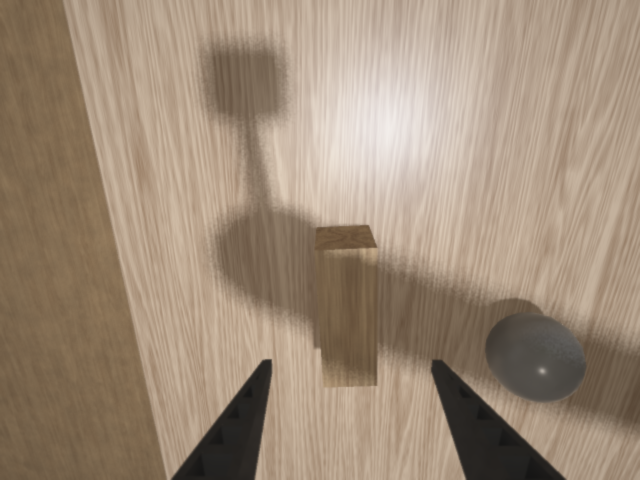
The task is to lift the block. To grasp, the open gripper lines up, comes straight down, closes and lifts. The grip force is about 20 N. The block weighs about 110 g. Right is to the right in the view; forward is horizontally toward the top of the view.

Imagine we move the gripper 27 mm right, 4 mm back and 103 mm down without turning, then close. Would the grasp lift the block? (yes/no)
no

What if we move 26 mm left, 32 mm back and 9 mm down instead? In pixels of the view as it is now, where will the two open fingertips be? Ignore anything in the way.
(224, 405) and (363, 406)

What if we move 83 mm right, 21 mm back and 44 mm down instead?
(435, 342) and (556, 342)

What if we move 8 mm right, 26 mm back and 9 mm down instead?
(295, 396) and (437, 396)

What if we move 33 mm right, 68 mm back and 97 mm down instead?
(339, 350) and (428, 351)

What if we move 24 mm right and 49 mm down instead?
(329, 305) and (450, 304)

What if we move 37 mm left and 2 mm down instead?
(185, 361) and (341, 361)

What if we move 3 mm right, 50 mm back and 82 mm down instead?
(297, 343) and (394, 343)
